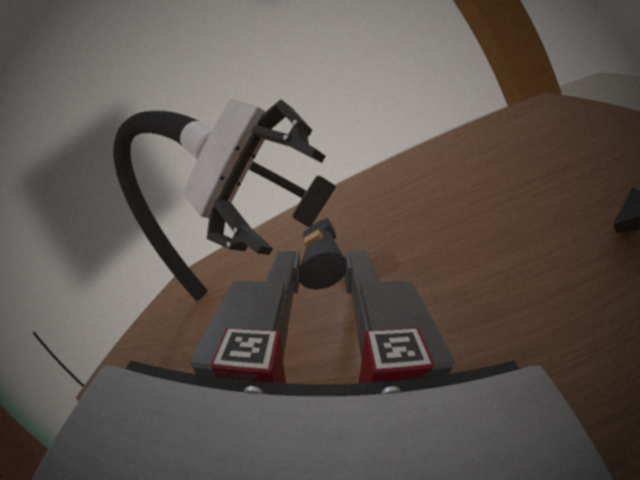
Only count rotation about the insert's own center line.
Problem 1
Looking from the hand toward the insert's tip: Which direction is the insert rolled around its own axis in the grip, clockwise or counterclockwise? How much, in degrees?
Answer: 32° counterclockwise
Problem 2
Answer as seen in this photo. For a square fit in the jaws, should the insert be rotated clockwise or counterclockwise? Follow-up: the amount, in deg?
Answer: 32° clockwise
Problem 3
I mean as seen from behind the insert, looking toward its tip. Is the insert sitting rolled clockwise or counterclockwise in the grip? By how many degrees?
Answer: 32° counterclockwise
